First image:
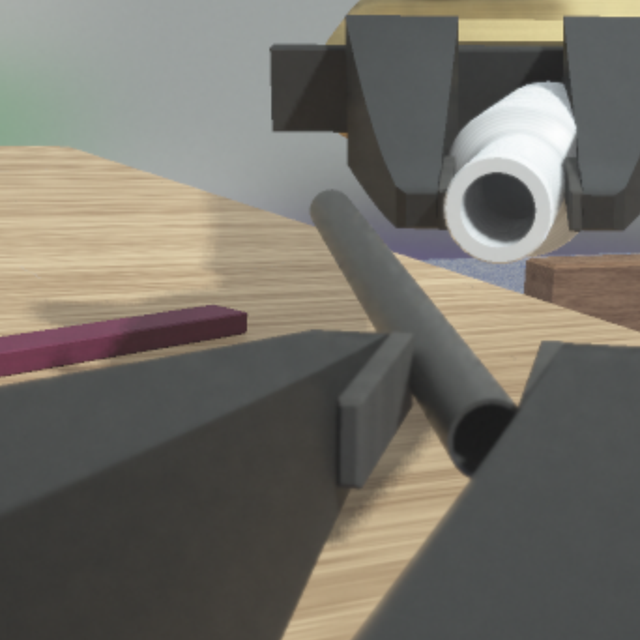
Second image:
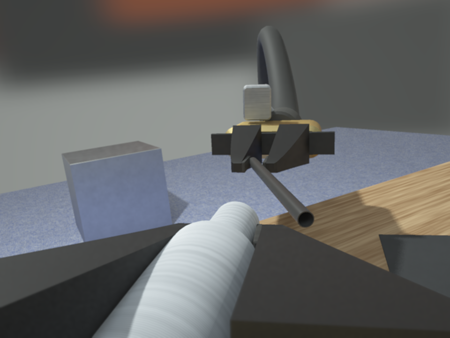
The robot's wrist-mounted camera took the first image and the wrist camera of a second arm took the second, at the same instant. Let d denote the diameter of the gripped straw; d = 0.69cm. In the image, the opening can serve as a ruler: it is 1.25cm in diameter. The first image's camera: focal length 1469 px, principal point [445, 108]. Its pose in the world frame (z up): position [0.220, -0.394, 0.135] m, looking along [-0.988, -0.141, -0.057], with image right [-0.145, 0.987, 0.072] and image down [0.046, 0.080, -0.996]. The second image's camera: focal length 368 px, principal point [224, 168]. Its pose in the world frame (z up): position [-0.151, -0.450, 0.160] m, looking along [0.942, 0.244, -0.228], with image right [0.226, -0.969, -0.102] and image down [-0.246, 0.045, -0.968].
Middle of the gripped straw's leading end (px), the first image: [331, 210]
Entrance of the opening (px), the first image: [497, 209]
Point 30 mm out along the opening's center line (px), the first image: [474, 240]
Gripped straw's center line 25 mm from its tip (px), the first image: [349, 236]
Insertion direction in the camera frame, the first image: [0.15, -0.08, 0.99]
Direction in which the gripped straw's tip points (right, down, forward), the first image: [-0.18, -0.08, 0.98]
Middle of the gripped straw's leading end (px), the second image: [305, 219]
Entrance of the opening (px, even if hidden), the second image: [236, 223]
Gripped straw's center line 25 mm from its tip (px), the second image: [289, 201]
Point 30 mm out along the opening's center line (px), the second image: [249, 200]
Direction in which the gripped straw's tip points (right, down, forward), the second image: [0.10, 0.20, -0.97]
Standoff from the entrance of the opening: 7 mm
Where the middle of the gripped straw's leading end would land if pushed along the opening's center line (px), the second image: [305, 226]
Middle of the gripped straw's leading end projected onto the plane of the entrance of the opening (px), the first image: [341, 203]
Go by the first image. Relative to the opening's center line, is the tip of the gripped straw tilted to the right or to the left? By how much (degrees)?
19° left
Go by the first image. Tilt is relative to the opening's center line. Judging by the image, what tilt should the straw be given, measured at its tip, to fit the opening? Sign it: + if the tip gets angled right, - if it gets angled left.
19°
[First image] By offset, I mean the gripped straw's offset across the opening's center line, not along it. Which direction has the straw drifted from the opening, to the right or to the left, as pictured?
It has drifted to the left.
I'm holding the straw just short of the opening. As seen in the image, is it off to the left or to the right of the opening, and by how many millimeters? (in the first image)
To the left, 26 mm
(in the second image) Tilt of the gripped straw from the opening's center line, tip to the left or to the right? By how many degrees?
18° right
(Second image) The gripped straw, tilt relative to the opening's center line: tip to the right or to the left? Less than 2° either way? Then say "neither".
Right
